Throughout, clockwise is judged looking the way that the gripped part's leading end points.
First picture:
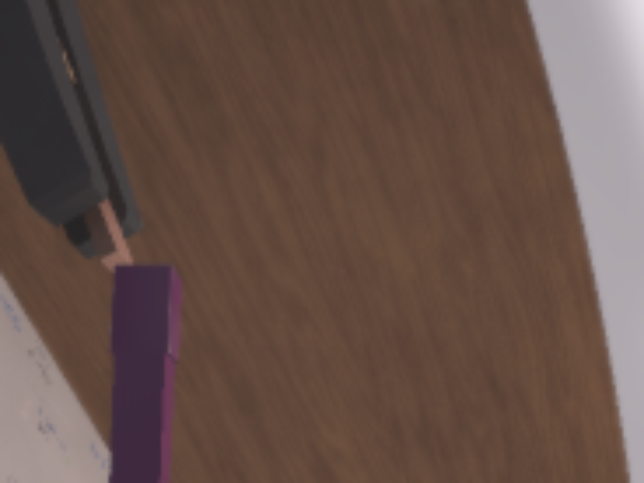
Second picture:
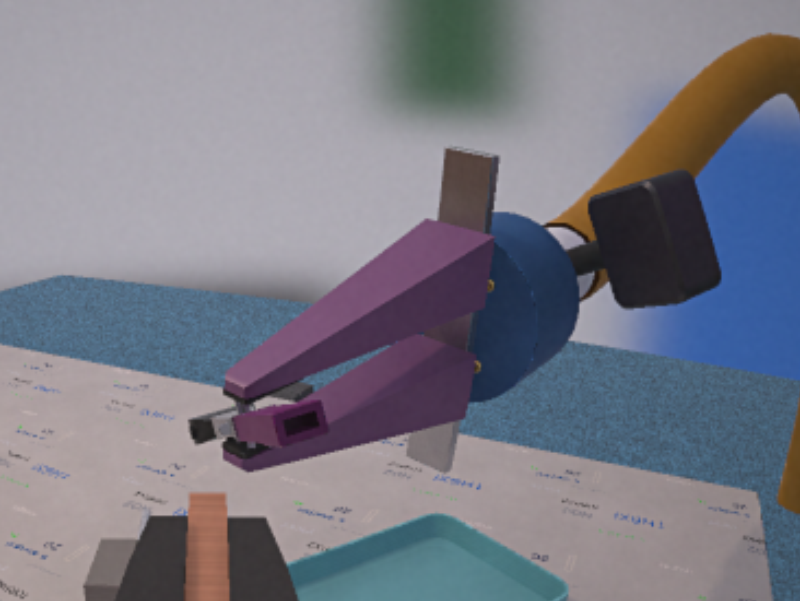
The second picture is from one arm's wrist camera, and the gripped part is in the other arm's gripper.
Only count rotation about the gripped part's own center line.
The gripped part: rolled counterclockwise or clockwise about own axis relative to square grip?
clockwise
